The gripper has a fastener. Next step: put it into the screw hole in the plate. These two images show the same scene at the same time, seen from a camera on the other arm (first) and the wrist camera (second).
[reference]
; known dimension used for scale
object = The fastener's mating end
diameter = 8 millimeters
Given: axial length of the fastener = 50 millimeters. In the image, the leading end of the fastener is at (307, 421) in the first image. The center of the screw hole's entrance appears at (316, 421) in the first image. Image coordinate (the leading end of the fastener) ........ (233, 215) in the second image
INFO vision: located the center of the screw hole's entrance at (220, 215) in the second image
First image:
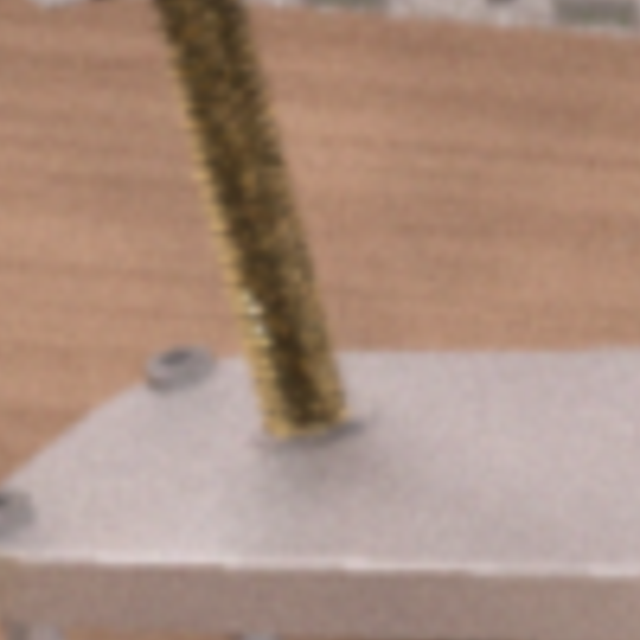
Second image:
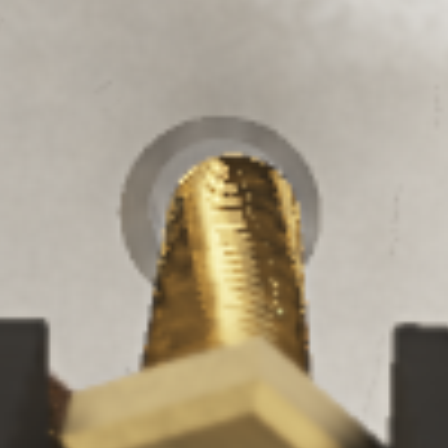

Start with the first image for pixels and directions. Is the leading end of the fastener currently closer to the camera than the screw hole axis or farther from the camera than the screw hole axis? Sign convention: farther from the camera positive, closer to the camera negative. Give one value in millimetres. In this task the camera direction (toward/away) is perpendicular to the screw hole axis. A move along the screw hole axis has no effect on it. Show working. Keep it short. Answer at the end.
The first image: tip at (307, 421), screw hole at (316, 421)
The second image: tip at (233, 215), screw hole at (220, 215)
Let g be the gap along the axis, d the offset away from the first image's camera, and s the offset to the right in the first image
s ≈ -0.8 mm
In the first image it looks 0.2 mm out along the axis: 0.93 g + 0.36 d = 0.2
In the second image it looks 0.0 mm out along the axis: 0.23 g + 0.97 d - 0.05 s = 0.0
Solving: g = 0.3 mm, d = -0.1 mm
Final answer: -0.1
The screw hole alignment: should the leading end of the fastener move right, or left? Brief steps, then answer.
Tip at (307, 421), screw hole at (316, 421)
Gap along the axis ≈ 0.2 mm
Pushed straight in, it lands at (308, 423)
Its miss has a component of 9.2 px left
Scale that way ≈ 11.65 px/mm
Offset = 9.2 / 11.65 = 0.8 mm
Final answer: right
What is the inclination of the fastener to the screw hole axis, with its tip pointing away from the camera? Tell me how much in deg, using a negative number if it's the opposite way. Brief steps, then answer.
If it were straight, the fastener would be seen about 69° from end-on
It's seen about 70° from end-on
Its tail end leans 70 - 69 = 1° farther from the camera, so its tip points closer to the camera
Final answer: -1
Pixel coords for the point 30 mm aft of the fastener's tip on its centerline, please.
(221, 89)
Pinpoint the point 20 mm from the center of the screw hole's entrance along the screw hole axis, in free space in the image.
(259, 204)
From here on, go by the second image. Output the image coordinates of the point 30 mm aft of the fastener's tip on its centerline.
(225, 382)
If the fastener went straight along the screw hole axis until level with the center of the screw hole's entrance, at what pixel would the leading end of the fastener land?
(233, 214)
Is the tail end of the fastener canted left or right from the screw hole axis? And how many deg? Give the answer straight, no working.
0 deg
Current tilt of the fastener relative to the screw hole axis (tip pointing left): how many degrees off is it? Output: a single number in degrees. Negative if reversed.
0
